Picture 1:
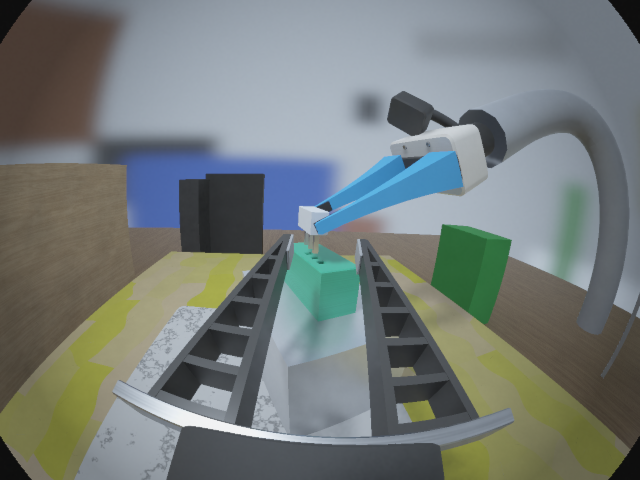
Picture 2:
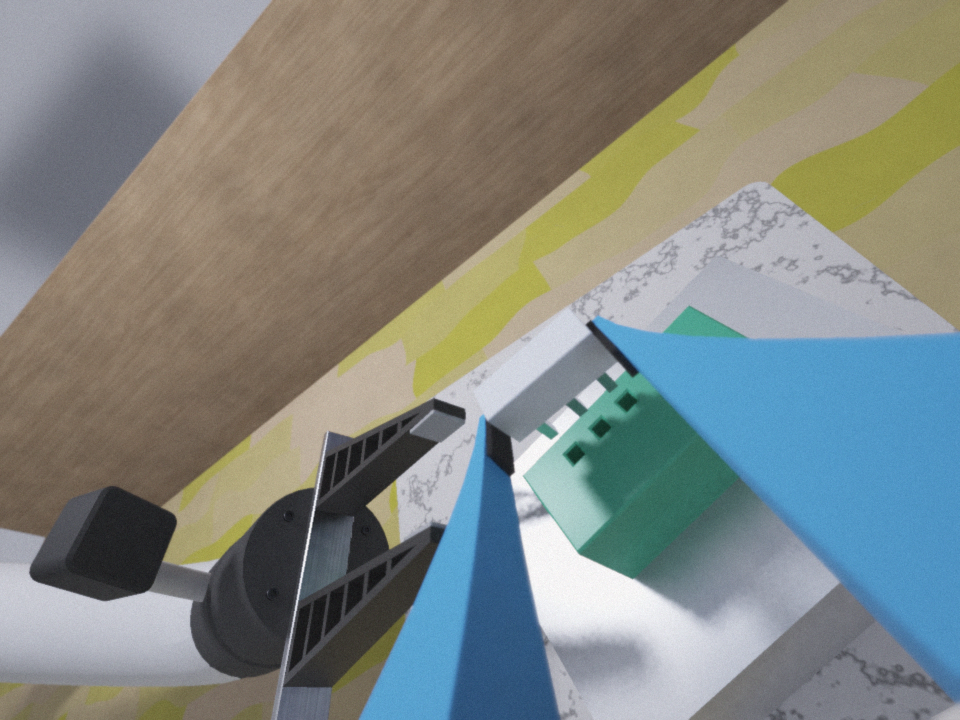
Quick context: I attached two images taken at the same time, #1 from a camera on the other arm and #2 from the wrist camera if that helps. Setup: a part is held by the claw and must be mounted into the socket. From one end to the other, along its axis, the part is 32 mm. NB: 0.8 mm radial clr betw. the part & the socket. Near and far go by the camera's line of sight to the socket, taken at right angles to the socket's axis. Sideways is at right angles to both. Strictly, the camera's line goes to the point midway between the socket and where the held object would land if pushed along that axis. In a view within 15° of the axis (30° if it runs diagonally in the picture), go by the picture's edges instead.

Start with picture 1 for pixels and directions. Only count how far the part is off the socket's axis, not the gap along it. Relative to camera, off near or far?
Near
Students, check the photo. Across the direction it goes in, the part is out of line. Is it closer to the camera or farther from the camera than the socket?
Closer
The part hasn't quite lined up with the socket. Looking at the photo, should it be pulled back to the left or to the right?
It should be pulled back to the right.
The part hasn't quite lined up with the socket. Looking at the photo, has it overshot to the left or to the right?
It has overshot to the left.
